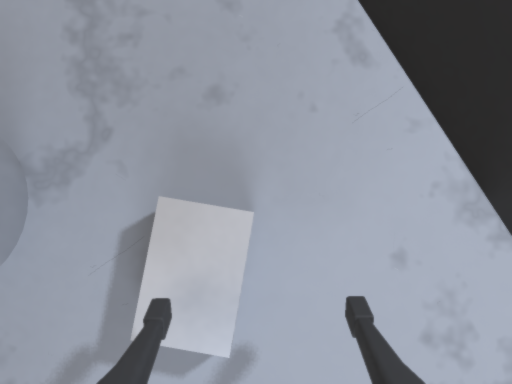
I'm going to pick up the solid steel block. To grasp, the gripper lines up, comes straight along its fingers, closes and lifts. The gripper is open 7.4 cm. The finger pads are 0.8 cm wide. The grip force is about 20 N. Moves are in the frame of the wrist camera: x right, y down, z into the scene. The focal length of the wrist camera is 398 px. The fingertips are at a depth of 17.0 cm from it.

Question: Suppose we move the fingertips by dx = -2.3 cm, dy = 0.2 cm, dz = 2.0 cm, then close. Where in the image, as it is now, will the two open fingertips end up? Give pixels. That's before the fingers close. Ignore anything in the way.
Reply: [132, 300] and [287, 298]

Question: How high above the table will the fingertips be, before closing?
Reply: 3.6 cm

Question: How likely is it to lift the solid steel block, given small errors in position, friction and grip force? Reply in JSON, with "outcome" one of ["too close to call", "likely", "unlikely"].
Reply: {"outcome": "unlikely"}
